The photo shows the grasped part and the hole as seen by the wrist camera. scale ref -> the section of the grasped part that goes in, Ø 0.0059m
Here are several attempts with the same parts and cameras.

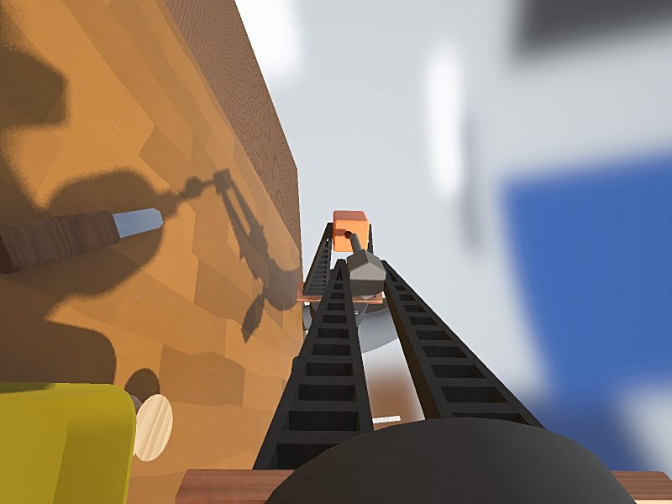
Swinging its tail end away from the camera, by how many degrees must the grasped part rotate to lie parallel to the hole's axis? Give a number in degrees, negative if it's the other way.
3

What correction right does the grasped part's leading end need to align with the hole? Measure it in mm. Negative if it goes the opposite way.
-3
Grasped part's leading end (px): (353, 236)
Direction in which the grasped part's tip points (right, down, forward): [-0.02, -0.34, 0.94]

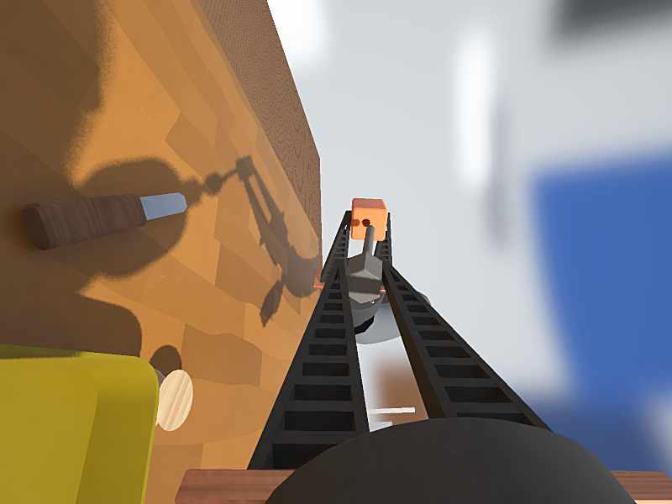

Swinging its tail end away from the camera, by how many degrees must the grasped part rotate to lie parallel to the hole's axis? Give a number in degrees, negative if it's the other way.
-1

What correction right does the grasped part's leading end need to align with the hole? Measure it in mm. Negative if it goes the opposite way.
-3
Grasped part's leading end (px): (370, 229)
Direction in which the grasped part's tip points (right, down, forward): [0.17, -0.45, 0.87]

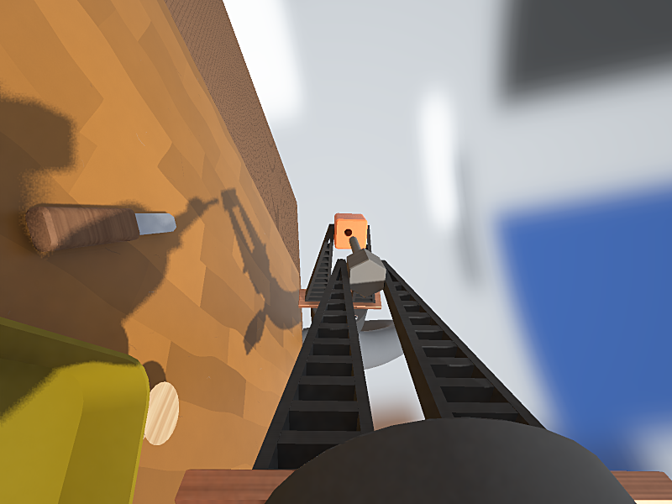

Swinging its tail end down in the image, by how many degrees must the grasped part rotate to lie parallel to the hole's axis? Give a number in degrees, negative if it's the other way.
0

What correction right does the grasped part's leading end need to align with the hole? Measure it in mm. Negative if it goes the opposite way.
-1
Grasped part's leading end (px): (353, 240)
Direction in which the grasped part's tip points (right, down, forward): [-0.02, -0.30, 0.95]
